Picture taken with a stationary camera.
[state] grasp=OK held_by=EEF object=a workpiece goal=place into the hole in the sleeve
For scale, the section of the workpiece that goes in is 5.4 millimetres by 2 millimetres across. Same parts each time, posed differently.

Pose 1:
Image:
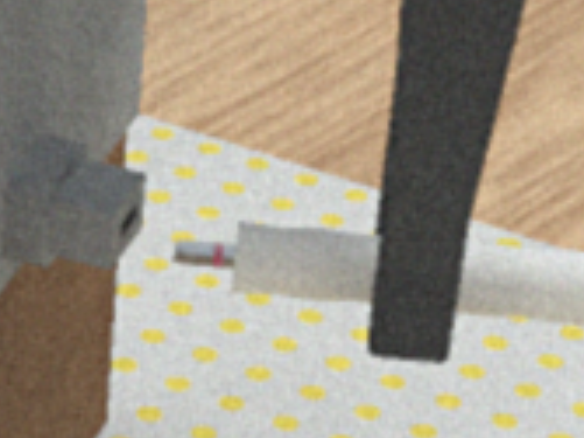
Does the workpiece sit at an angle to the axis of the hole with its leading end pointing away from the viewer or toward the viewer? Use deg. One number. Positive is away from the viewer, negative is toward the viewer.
-13

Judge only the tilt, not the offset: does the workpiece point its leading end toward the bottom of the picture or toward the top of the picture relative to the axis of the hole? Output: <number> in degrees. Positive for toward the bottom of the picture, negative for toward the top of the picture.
9
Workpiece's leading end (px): (174, 251)

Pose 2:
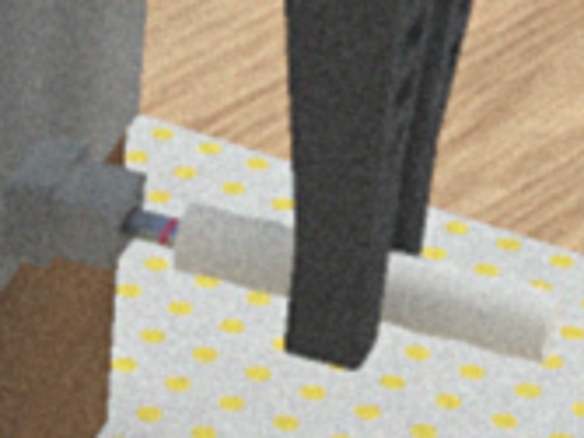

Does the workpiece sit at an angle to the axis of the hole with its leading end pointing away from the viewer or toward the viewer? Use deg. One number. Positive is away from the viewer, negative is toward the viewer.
0

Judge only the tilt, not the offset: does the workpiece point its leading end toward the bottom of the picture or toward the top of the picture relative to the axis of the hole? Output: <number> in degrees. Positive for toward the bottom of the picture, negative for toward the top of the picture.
0
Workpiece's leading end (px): (129, 221)

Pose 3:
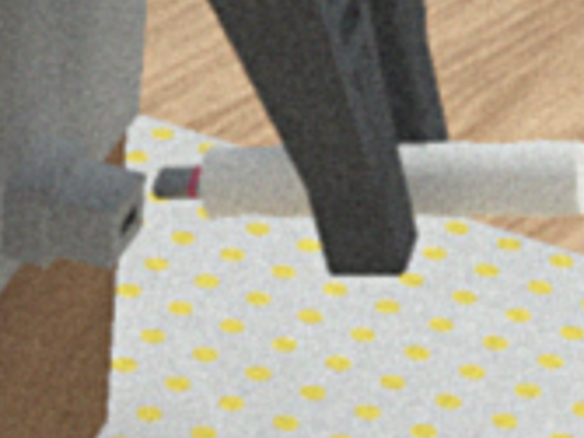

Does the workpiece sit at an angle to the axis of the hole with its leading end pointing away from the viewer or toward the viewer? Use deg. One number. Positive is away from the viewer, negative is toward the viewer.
6

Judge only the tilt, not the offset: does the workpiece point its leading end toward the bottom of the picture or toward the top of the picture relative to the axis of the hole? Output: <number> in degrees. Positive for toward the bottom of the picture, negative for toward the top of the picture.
13
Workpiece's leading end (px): (156, 182)

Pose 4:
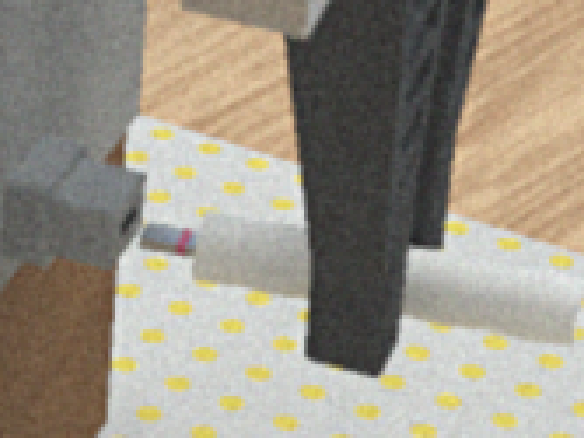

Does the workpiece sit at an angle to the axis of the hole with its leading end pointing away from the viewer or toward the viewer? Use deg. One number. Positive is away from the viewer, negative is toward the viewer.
-6

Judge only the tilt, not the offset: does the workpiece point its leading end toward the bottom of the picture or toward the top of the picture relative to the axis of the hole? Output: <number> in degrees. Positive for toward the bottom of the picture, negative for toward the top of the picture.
4
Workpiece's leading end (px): (142, 235)

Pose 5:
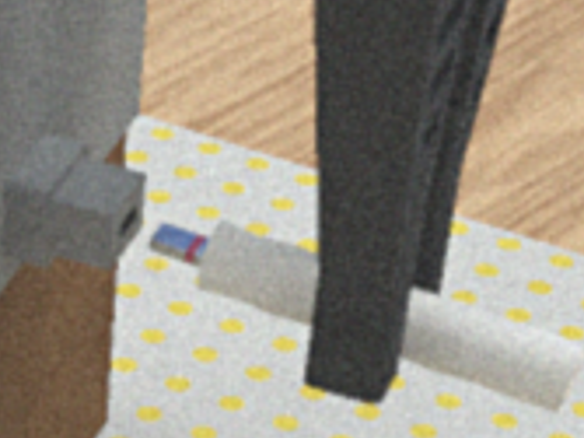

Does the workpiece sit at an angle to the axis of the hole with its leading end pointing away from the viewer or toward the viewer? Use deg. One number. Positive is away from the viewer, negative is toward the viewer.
-3

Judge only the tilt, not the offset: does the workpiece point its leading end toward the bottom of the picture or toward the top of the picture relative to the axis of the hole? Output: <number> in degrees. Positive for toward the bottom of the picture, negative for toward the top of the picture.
-5
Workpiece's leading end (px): (154, 235)

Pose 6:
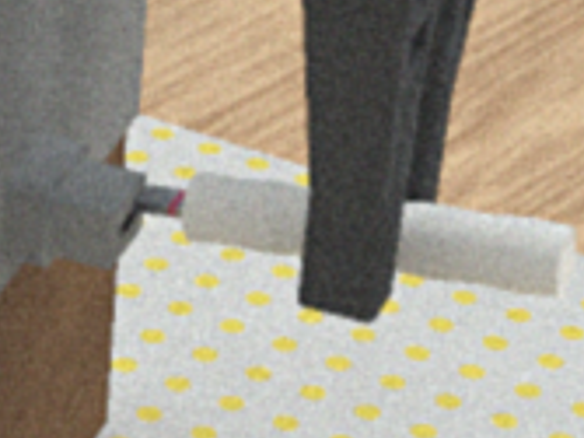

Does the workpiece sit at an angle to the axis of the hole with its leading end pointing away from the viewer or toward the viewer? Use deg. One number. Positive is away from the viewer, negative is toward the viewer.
4

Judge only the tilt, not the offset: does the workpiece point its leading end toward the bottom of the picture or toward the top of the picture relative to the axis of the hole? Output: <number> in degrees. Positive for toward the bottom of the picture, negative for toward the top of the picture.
5
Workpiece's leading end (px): (138, 197)

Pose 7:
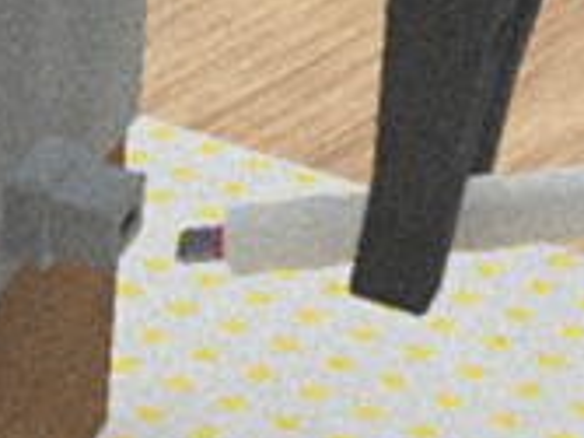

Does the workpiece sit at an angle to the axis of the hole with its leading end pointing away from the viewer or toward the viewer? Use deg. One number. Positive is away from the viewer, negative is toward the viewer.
7

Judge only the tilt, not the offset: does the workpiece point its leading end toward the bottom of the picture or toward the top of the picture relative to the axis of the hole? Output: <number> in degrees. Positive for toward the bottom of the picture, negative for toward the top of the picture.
19
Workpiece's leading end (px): (179, 247)
